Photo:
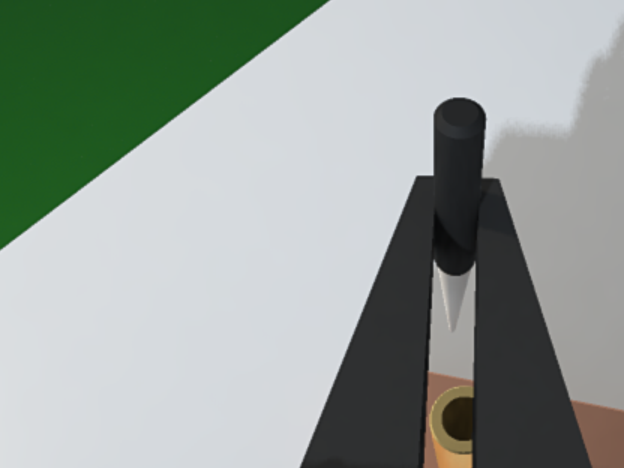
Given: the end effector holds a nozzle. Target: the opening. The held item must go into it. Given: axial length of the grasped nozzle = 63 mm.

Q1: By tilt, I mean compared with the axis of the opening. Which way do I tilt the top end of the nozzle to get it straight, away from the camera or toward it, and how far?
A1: Away from the camera, 7 degrees
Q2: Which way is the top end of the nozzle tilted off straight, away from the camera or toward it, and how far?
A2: Toward the camera, 7 degrees
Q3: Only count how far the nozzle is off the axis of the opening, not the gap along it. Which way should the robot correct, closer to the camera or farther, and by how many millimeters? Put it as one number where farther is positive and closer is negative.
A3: -0.8 mm
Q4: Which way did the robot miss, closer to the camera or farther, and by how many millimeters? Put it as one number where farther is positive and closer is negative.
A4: +0.8 mm
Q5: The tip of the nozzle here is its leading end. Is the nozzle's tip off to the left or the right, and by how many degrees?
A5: The left, 4°
